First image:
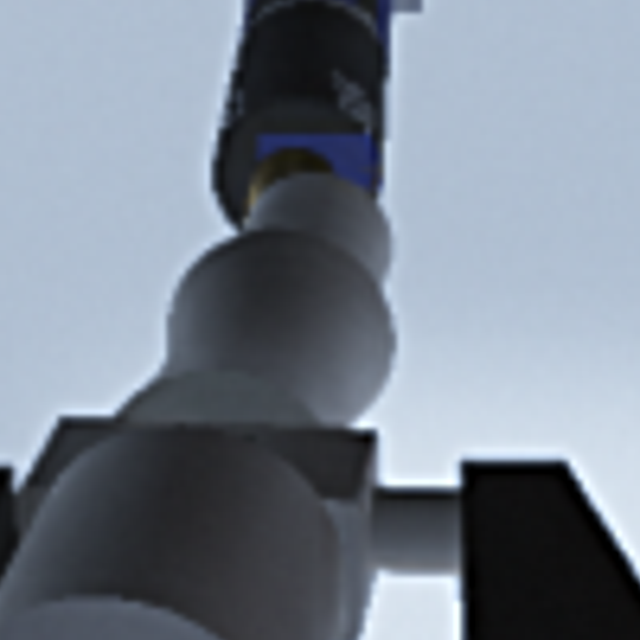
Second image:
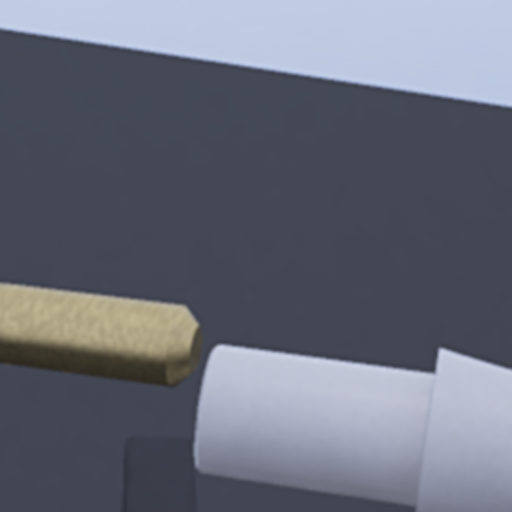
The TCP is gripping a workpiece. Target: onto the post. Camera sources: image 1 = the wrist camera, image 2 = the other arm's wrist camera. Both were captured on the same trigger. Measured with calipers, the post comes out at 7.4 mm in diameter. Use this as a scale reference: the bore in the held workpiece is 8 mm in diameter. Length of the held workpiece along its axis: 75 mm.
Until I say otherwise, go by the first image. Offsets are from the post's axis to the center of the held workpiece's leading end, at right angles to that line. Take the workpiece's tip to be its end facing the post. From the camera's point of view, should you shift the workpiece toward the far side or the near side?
The far side
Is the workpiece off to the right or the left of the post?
It's off to the right.
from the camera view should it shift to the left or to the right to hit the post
to the left
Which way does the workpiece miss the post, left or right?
right
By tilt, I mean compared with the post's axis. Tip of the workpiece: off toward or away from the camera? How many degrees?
Away, 2°
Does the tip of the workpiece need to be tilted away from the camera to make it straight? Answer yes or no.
no
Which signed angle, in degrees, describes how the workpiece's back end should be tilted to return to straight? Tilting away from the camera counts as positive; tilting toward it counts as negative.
+2°
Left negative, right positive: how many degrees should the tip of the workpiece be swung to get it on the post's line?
-6°
